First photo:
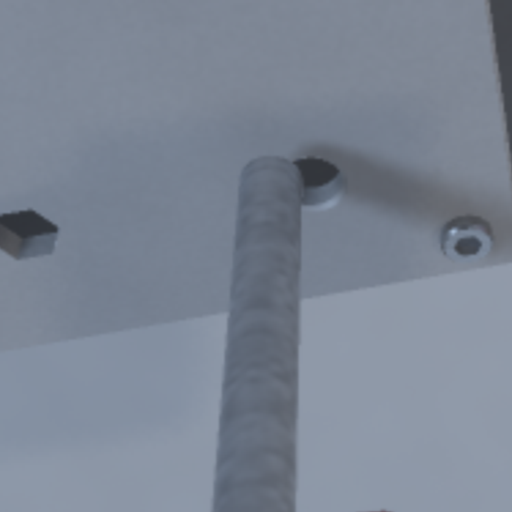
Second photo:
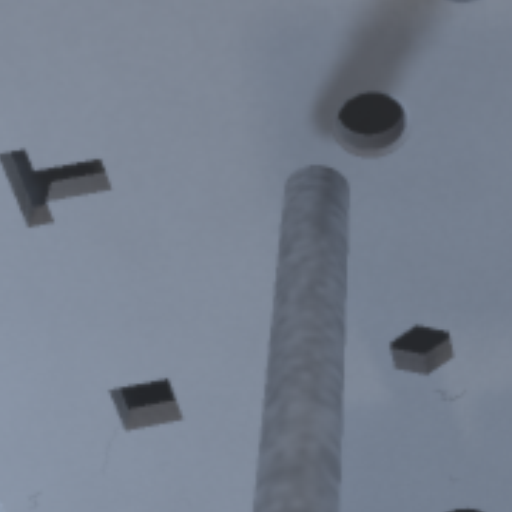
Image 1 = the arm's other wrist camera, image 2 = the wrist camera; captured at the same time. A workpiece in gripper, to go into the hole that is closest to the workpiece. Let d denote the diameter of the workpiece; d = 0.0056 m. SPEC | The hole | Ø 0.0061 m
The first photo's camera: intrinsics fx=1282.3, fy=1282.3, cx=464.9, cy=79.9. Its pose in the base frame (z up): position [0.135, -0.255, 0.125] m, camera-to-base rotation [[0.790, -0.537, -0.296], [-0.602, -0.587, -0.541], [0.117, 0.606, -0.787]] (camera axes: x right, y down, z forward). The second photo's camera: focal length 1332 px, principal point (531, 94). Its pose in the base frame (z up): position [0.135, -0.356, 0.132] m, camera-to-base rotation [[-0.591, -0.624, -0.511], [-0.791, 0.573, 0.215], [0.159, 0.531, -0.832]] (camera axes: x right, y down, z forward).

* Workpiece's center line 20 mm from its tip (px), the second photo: (306, 353)

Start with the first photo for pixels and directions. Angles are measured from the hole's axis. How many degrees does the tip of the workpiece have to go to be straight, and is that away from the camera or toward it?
4°, toward the camera

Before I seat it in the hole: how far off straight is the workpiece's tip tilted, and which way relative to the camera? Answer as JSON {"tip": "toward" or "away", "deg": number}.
{"tip": "away", "deg": 4}
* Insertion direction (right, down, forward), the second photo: [-0.16, -0.53, 0.83]
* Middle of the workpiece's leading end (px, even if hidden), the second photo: (317, 187)

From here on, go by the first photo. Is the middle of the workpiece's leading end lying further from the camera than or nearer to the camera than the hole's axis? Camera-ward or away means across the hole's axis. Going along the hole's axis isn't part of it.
Nearer

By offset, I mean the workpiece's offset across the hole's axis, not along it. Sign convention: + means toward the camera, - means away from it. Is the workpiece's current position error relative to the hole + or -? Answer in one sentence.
The error is +.
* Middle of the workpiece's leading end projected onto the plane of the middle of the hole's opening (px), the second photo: (316, 160)
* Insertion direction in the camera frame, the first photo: [-0.12, -0.61, 0.79]
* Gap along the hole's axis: 4 mm
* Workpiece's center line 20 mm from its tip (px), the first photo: (262, 336)
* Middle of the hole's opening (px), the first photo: (310, 185)

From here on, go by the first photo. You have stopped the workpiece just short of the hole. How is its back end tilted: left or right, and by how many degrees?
Left, 2°

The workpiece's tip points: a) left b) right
b
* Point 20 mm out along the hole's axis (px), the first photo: (315, 347)
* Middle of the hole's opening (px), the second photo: (372, 124)
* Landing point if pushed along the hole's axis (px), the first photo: (271, 147)
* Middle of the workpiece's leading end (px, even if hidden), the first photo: (271, 176)
